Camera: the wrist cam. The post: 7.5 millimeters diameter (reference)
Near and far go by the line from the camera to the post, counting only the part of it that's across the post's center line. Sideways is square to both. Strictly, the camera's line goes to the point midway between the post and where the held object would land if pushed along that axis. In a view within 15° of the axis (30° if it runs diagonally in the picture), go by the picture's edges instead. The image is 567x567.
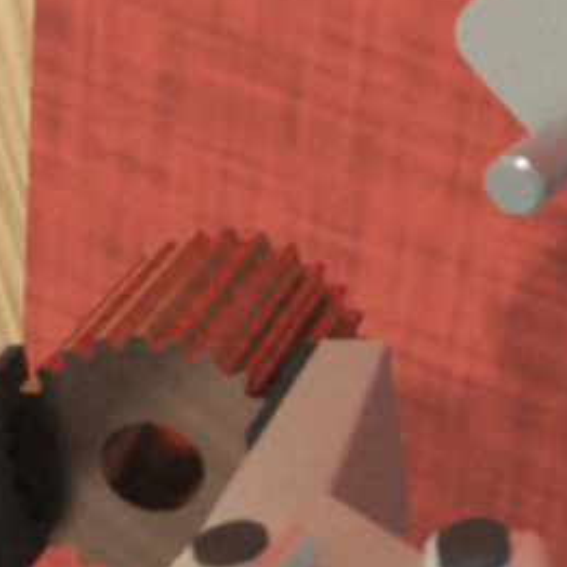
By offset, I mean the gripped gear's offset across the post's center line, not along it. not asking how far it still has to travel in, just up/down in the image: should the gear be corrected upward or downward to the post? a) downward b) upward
a
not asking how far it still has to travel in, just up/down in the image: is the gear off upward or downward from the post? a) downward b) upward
b
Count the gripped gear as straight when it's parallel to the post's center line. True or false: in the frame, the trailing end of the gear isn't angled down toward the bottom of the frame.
False
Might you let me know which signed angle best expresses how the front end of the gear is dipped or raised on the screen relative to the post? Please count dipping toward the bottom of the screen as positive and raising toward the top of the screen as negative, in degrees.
-10.2°
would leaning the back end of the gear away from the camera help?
yes
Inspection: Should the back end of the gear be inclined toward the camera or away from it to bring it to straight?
The back end should be inclined 13.4° away from the camera.
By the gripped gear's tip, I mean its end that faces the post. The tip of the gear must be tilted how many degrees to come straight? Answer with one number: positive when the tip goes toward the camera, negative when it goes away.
+13.4°
